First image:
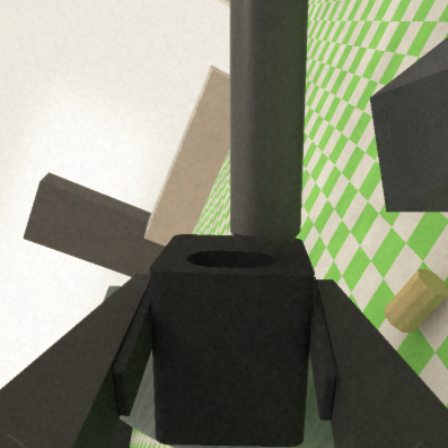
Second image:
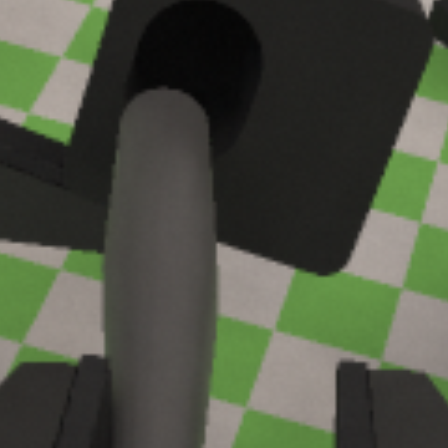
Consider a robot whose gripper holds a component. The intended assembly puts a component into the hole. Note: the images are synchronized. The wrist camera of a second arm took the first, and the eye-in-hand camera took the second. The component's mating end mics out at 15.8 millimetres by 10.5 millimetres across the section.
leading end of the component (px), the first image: [265, 248]
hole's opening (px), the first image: [231, 258]
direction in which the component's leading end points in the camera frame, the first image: [-0.02, 0.96, 0.26]
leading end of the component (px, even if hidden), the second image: [164, 145]
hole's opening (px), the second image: [192, 83]
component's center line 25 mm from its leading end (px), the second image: [162, 211]
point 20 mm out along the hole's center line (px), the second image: [186, 129]
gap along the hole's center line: 2.8 mm
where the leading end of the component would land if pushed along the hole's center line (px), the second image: [166, 139]
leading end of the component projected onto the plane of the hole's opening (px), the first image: [265, 260]

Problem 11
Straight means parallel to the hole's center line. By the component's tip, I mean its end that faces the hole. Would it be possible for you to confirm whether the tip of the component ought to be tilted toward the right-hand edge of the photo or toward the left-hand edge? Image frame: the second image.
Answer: It ought to be tilted toward the right-hand edge.

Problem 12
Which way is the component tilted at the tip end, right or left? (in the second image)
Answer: Left

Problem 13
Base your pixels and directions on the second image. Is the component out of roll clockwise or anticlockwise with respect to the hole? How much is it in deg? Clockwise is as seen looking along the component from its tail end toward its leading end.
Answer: 18 degrees anticlockwise

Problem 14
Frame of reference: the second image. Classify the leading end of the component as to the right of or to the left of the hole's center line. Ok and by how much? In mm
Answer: 2.1 mm left

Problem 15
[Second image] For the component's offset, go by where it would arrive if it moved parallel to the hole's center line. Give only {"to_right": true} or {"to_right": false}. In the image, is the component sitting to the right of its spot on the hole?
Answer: {"to_right": false}

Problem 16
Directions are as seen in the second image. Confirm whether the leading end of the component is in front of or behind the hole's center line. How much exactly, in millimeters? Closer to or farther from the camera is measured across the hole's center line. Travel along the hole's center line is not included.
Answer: 7.3 mm behind

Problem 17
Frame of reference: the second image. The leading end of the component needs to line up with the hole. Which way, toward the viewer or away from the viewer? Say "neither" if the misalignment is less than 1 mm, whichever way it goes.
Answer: toward

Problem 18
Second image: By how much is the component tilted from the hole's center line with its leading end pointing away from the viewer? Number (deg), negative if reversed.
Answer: 1

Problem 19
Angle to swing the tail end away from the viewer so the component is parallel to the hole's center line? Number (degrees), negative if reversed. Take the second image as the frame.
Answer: 1
